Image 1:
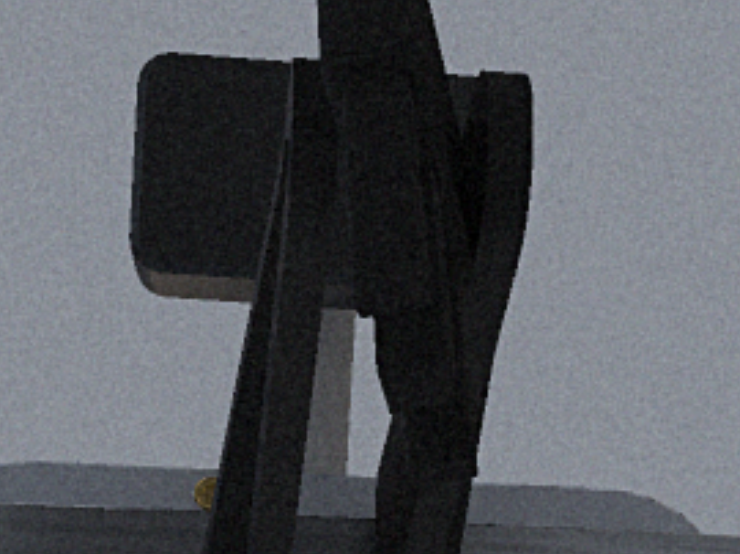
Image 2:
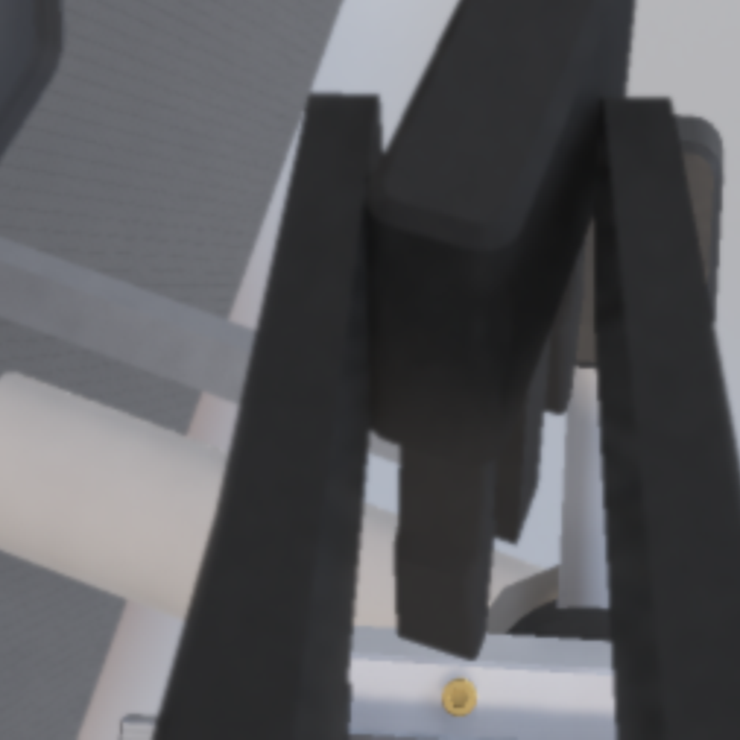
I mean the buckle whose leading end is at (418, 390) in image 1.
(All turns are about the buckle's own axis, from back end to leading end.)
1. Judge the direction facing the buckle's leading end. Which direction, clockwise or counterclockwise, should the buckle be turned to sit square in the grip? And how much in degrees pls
Clockwise, 18°
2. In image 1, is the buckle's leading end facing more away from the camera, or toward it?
Toward
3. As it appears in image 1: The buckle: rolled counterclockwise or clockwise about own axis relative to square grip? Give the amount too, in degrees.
Counterclockwise, 18°
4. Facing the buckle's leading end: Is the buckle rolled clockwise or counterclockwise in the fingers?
Counterclockwise
